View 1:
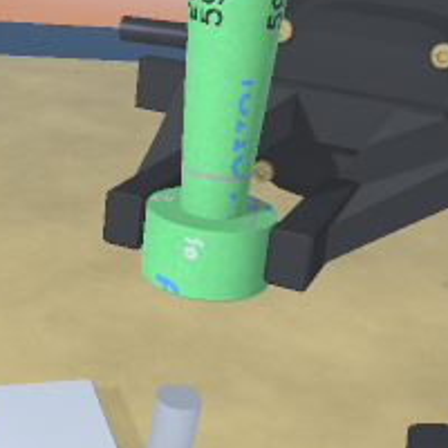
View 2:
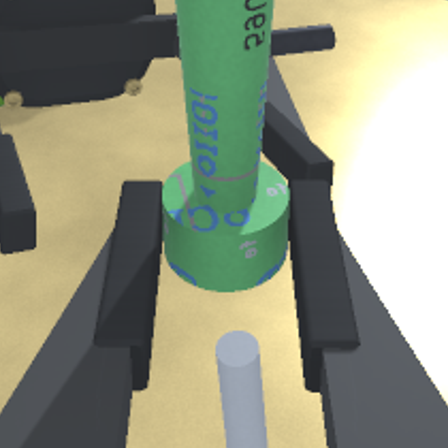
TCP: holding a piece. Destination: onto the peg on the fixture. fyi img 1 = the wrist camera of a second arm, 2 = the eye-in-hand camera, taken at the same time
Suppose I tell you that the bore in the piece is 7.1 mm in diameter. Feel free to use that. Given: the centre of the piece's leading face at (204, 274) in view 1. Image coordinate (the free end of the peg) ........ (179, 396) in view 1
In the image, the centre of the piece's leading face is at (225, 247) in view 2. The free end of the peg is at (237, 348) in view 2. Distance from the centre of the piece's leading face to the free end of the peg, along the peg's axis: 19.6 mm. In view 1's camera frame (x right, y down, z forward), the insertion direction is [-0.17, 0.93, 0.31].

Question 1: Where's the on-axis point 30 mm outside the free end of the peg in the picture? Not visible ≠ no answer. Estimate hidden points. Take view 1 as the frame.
(217, 203)
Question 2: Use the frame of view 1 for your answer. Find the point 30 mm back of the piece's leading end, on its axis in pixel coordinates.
(230, 59)
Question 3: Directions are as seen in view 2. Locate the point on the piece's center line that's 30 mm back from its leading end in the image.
(224, 63)
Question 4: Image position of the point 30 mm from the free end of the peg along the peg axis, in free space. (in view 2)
(220, 187)
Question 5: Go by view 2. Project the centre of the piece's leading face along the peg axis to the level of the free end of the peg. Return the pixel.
(236, 347)
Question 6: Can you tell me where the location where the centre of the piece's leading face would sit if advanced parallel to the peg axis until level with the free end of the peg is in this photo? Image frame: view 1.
(180, 397)
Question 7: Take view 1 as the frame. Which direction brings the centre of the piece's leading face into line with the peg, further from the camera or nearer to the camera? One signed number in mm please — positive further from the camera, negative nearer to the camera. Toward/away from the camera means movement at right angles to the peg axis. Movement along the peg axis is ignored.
0.1
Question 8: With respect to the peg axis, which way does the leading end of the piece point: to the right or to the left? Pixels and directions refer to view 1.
Right
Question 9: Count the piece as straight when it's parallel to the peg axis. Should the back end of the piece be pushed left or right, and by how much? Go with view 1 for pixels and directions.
Right, 4°
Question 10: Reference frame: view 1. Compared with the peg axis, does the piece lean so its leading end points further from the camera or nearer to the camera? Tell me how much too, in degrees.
Nearer, 1°
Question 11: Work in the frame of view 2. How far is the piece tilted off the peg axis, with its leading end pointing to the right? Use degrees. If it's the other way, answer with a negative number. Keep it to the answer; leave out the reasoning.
-4
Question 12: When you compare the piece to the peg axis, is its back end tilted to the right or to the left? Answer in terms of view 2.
Right
